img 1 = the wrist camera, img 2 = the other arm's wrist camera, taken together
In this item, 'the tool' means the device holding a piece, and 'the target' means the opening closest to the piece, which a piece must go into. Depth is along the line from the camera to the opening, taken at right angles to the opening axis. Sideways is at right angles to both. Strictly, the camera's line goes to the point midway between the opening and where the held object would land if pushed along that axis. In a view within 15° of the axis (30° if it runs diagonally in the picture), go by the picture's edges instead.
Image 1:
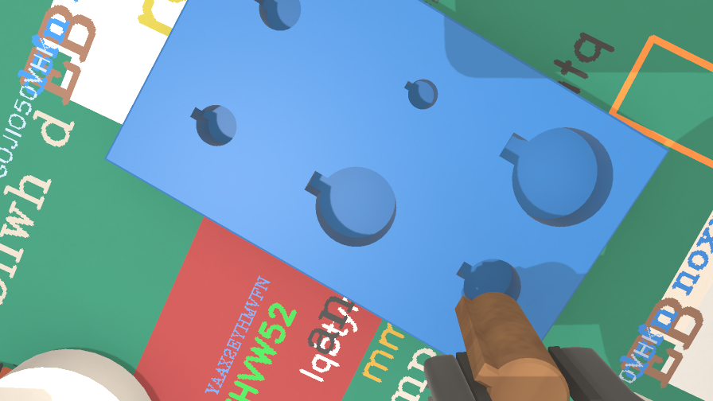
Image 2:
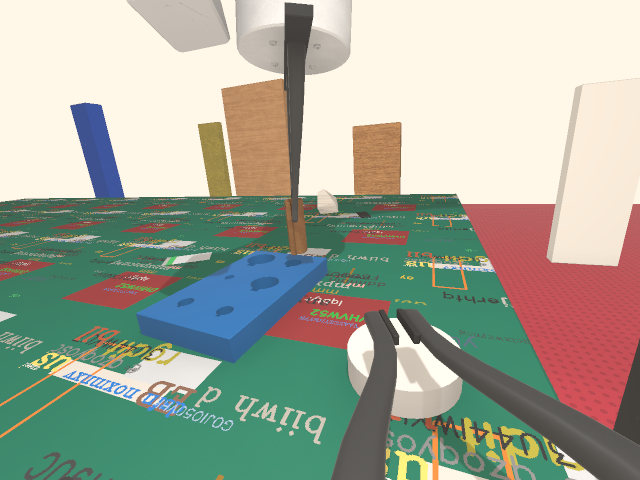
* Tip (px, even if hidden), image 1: (493, 320)
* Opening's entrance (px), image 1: (492, 286)
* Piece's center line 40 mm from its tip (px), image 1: (525, 393)
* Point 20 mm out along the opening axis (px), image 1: (508, 312)
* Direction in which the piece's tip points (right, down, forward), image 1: [0.07, -0.13, 0.99]
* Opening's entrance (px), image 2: (293, 262)
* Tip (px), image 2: (298, 251)
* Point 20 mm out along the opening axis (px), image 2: (291, 239)
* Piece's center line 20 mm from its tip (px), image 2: (296, 227)
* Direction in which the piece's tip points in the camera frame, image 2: [0.07, 0.94, 0.32]
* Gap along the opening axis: 10 mm
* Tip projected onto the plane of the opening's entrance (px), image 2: (299, 262)
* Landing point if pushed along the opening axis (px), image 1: (485, 307)
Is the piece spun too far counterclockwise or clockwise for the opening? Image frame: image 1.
Counterclockwise
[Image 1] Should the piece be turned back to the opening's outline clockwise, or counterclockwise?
clockwise
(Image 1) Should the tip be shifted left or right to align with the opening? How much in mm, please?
Right, 4 mm
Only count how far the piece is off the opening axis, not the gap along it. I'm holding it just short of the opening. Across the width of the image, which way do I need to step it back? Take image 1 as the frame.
To the right.
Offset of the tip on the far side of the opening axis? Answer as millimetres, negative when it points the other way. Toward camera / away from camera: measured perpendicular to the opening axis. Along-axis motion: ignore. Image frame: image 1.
4
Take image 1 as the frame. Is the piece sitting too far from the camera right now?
Yes
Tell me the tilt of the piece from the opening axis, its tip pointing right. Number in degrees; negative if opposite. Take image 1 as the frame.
2
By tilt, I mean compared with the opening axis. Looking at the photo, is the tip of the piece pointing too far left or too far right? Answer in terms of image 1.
It's pointing too far right.
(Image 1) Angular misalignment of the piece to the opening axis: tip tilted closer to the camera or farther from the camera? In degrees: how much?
Farther, 2 deg
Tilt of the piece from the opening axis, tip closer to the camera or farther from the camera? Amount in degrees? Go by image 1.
Farther, 2 deg
